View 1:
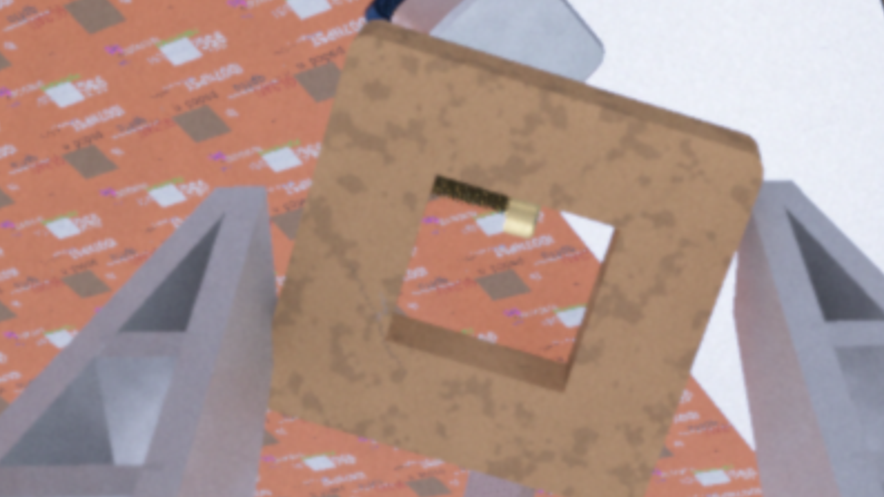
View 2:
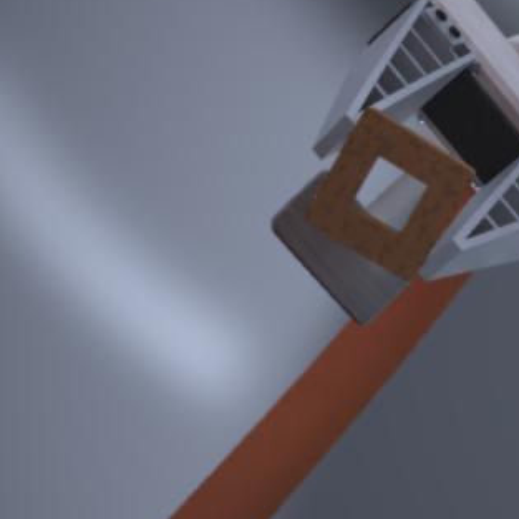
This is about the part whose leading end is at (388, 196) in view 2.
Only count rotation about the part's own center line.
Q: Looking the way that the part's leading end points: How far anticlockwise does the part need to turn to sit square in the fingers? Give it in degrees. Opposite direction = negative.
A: 17

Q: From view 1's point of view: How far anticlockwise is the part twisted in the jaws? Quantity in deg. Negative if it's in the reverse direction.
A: -17

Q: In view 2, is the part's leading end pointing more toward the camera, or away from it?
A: toward

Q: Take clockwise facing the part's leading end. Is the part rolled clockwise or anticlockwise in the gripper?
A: anticlockwise

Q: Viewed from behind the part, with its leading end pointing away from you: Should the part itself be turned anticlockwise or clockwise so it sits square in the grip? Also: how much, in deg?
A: 17° anticlockwise
